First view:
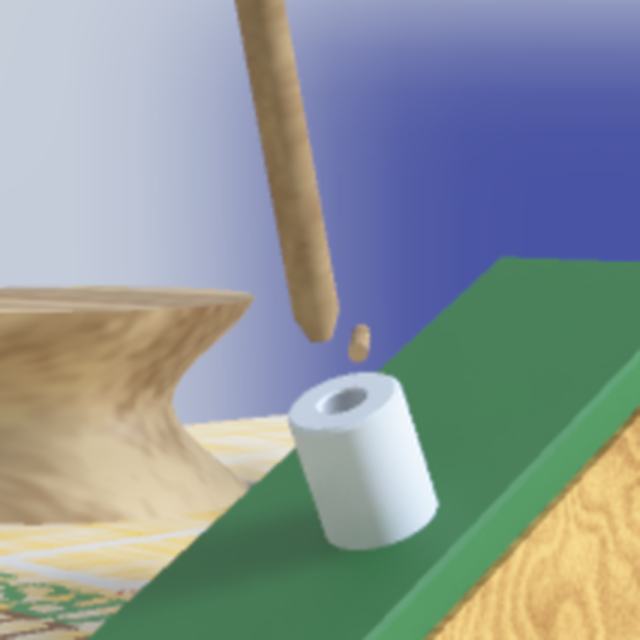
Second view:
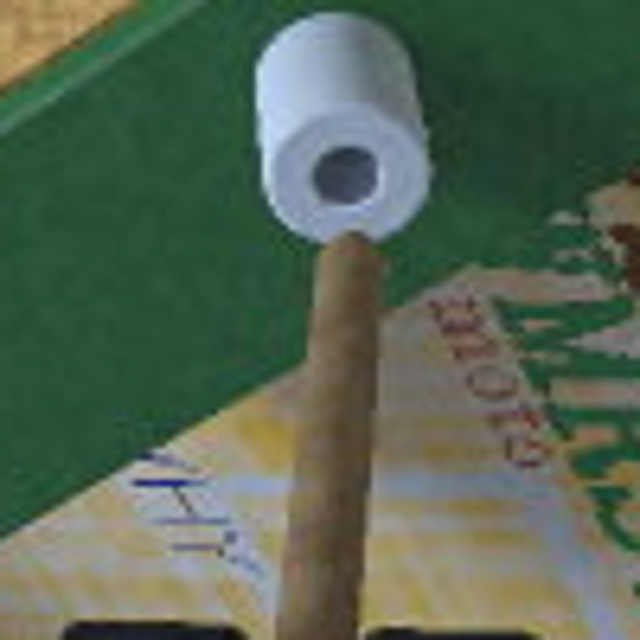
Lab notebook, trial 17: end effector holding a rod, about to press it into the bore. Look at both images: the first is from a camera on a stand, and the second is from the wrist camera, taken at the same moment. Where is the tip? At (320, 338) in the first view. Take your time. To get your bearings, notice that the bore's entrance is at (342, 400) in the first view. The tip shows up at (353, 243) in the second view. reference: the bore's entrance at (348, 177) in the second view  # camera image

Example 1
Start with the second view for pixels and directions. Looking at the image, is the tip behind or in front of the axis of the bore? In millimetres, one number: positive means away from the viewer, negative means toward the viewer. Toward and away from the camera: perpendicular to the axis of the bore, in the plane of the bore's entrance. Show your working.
The second view: tip at (353, 243), bore at (348, 177)
The first view: tip at (320, 338), bore at (342, 400)
Let g be the gap along the axis, d the offset away from the second view's camera, and s the offset to the right in the second view
s ≈ -0.2 mm
In the second view it looks 4.2 mm out along the axis: 0.51 g + 0.86 d = 4.2
In the first view it looks 6.1 mm out along the axis: 0.9 g + 0.41 d - 0.15 s = 6.1
Solving: g = 6.2 mm, d = 1.2 mm
Final answer: 1.2
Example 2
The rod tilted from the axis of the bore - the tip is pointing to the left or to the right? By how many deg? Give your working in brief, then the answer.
Tip at (353, 243)
30 mm back along its center line: (325, 542)
If it were straight, that would be at (399, 545)
The difference has a component of 72.2 px to the left
At about 18.99 px/mm, that's 72.2 / 18.99 = 3.8 mm
Its back end leans asin(3.8 / 30) = 7° that way, so its tip points to the right
Final answer: 7 deg right
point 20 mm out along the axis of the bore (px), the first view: (280, 208)
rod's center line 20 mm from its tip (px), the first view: (283, 134)
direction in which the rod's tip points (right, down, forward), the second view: [0.17, -0.46, 0.87]
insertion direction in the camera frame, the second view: [0.04, -0.46, 0.88]
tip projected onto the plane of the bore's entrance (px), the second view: (346, 193)
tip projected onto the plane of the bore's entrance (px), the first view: (339, 395)
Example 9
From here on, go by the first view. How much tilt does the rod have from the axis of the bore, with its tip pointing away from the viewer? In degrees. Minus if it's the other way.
-1
